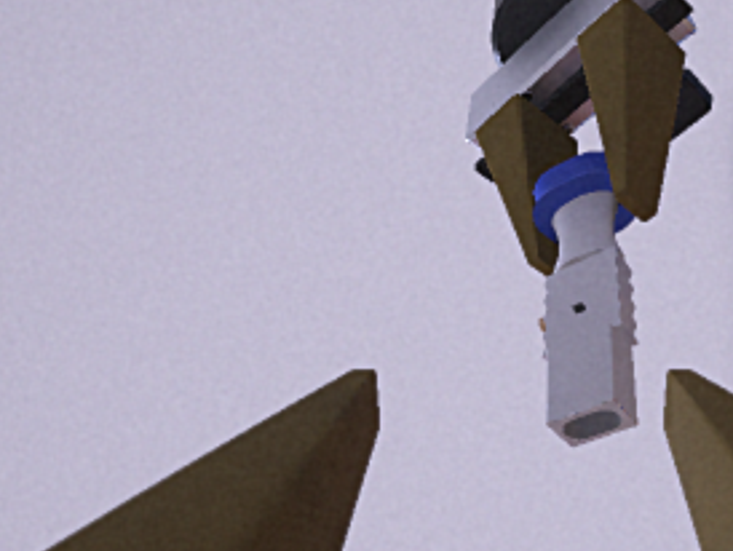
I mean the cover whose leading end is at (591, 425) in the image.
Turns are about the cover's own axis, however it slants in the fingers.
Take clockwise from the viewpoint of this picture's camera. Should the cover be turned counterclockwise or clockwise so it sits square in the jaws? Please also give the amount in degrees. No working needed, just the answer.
counterclockwise, 13°
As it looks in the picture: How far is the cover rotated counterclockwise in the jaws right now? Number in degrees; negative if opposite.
-13
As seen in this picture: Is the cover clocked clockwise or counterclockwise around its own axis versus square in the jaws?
clockwise
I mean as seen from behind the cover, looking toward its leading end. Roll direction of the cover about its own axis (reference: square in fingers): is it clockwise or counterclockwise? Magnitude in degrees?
counterclockwise, 13°
